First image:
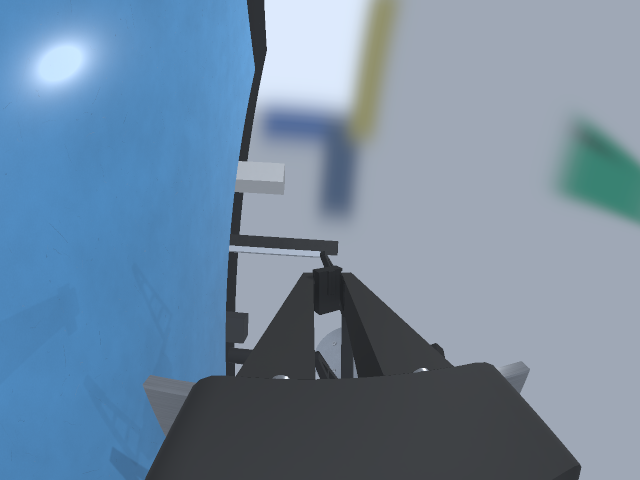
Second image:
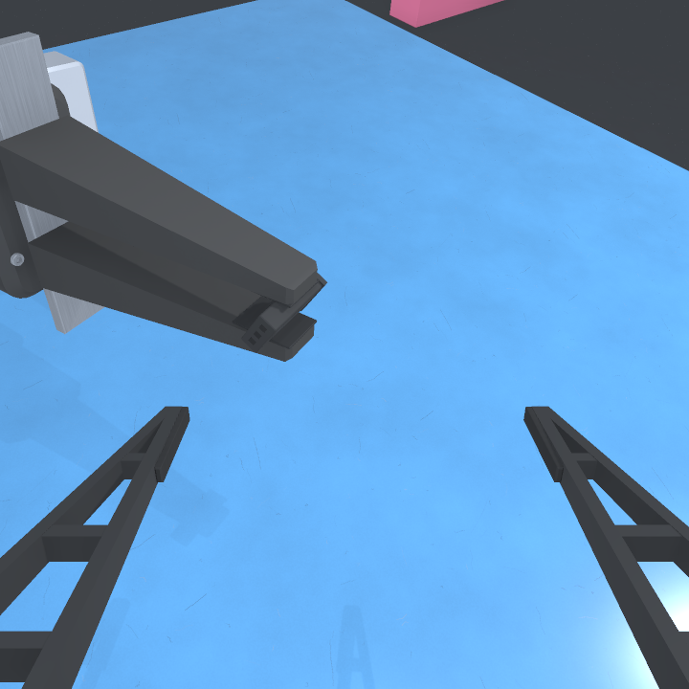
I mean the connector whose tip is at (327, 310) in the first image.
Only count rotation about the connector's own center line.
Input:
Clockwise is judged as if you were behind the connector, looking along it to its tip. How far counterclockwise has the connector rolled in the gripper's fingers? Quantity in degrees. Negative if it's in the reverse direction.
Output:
29.7

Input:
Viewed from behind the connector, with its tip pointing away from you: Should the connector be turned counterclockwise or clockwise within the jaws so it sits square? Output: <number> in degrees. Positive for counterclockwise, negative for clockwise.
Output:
-29.7

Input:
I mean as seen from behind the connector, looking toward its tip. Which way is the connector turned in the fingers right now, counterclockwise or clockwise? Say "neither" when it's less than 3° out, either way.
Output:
Counterclockwise

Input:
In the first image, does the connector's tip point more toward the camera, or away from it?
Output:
Away

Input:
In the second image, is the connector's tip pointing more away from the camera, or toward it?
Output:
Toward
